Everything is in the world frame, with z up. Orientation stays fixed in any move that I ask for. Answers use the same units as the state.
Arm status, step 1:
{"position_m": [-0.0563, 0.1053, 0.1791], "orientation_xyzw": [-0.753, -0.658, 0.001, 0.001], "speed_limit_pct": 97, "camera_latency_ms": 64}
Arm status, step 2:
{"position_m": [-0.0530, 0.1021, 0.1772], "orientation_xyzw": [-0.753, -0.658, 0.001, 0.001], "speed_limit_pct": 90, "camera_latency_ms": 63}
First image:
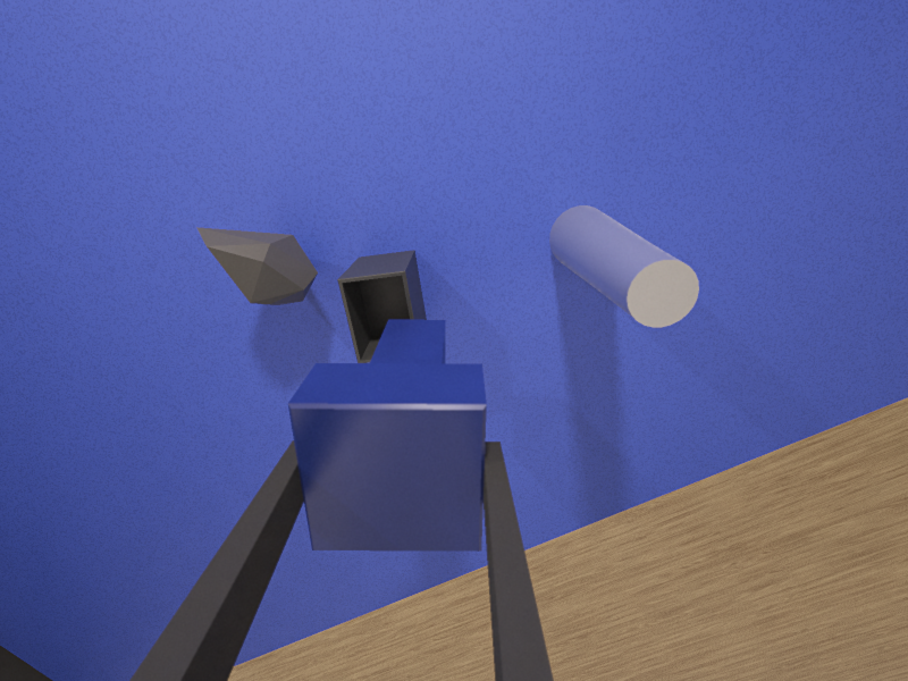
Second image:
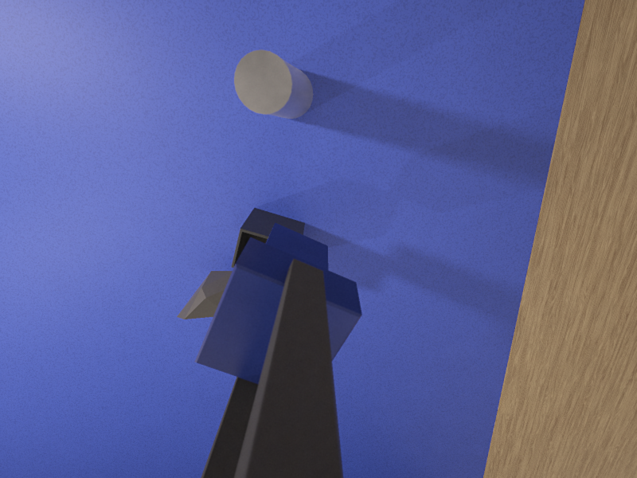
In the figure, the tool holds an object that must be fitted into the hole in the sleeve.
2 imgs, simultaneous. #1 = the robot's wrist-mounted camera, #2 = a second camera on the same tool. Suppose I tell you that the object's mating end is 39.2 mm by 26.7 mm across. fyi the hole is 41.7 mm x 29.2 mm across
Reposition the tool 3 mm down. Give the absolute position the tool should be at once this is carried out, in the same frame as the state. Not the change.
[-0.0530, 0.1021, 0.1742]
